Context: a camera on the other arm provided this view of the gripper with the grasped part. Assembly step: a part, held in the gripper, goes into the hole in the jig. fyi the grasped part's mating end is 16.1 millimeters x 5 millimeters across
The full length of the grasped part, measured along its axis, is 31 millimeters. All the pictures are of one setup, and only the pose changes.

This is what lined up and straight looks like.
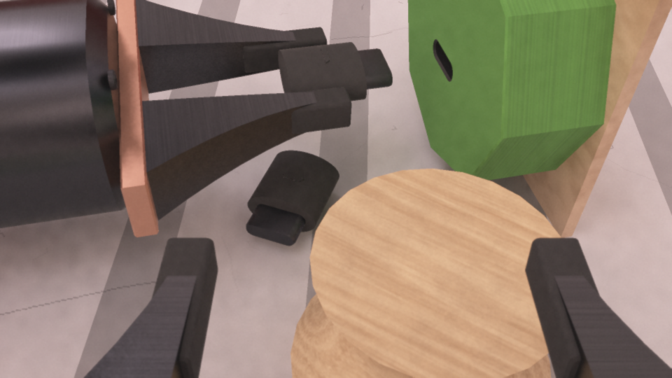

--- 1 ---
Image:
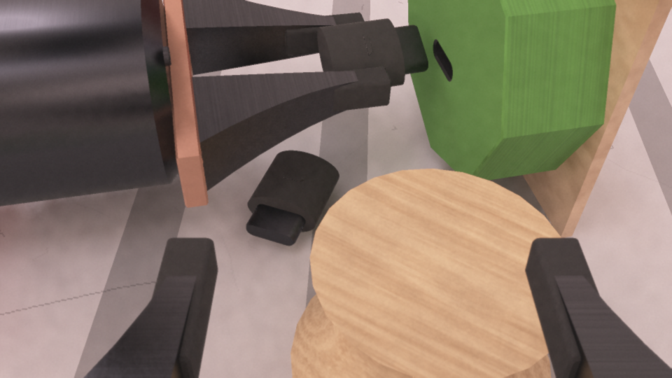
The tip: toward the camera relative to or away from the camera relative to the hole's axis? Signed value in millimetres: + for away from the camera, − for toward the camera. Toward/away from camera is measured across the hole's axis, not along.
+6.0
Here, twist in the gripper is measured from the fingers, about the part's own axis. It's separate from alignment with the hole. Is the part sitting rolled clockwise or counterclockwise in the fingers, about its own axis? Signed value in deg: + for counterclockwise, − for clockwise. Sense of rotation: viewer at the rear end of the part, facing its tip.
-25
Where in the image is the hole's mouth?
(442, 60)
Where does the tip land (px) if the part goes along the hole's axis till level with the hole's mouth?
(434, 46)
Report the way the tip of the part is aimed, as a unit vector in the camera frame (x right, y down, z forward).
[0.96, -0.18, 0.21]

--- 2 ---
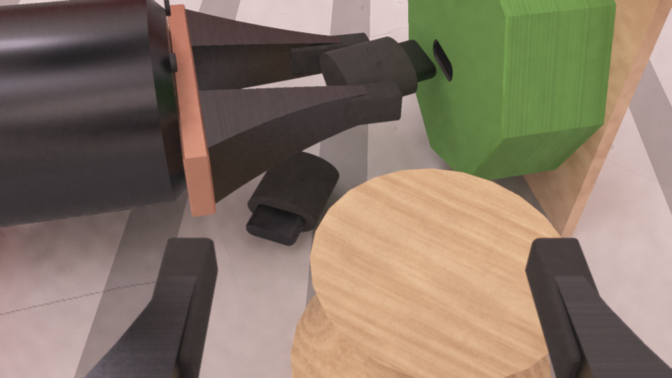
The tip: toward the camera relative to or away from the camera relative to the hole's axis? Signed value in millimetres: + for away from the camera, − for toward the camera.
+5.8
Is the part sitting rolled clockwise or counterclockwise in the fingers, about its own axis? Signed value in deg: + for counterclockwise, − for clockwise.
-16
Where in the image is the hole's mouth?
(442, 60)
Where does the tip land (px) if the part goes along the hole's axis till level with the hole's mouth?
(435, 56)
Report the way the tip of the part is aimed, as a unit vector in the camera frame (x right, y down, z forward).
[0.89, -0.30, 0.33]

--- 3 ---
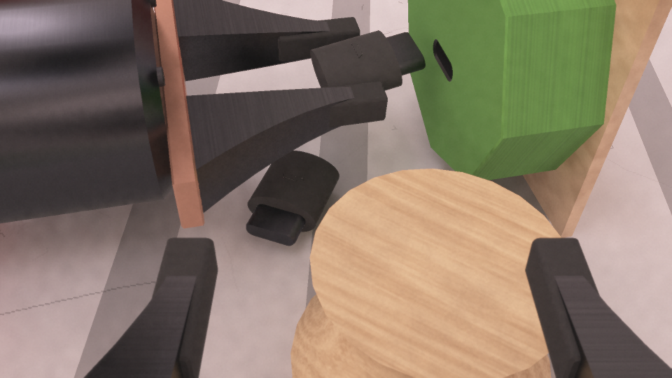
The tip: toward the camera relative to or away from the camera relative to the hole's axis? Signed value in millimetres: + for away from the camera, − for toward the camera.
+3.0
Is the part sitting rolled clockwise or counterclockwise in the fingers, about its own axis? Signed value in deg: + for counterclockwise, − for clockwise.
0
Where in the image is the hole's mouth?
(442, 60)
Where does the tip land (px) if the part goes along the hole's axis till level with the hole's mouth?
(438, 47)
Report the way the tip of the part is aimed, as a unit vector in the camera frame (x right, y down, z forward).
[0.95, -0.30, 0.12]

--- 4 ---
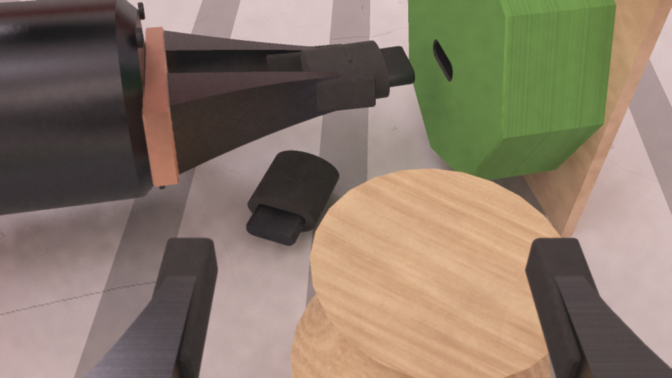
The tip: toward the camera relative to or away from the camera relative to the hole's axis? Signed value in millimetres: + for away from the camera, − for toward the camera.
0.0
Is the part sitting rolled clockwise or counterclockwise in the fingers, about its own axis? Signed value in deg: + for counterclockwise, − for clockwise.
-21
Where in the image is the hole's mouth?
(442, 60)
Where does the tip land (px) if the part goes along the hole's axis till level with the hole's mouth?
(442, 60)
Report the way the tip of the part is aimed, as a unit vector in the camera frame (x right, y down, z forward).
[0.97, -0.17, 0.15]

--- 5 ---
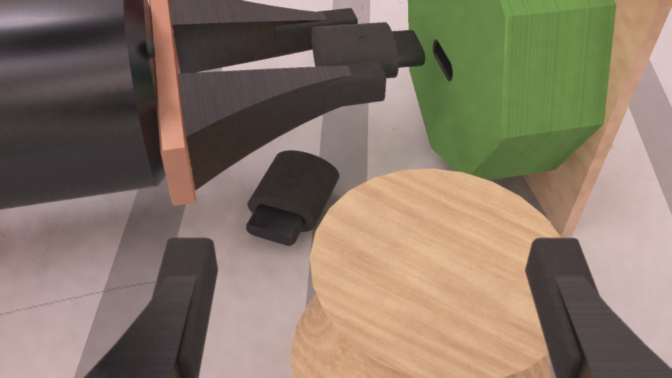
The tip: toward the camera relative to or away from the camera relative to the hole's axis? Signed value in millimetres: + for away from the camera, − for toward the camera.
-1.9
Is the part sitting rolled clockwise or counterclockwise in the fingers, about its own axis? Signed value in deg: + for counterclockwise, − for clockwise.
0
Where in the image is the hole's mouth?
(442, 60)
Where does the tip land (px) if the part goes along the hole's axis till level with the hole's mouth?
(443, 44)
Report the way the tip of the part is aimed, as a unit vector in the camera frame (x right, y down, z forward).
[0.99, -0.10, 0.14]

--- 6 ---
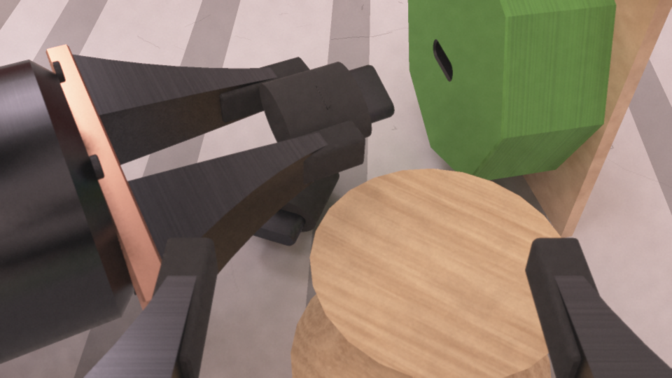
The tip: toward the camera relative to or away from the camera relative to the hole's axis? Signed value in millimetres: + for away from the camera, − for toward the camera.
-22.5
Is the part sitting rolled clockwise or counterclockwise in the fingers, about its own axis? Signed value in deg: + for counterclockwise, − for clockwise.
-23
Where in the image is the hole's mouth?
(442, 60)
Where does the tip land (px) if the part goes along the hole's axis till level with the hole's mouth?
(473, 78)
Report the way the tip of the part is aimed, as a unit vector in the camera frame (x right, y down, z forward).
[0.89, -0.32, 0.34]

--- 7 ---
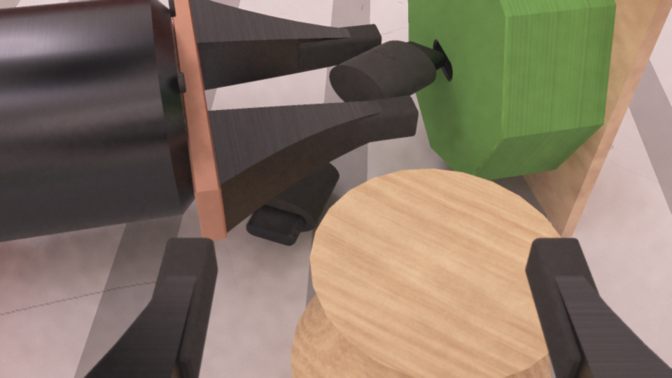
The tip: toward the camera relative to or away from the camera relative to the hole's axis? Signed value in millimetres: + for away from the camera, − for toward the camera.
+3.0
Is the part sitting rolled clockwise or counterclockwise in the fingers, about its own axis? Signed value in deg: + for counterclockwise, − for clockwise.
+11
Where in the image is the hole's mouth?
(442, 60)
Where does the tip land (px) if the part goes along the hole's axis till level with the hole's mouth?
(438, 52)
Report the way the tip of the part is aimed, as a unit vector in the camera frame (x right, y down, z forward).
[0.71, -0.44, 0.55]
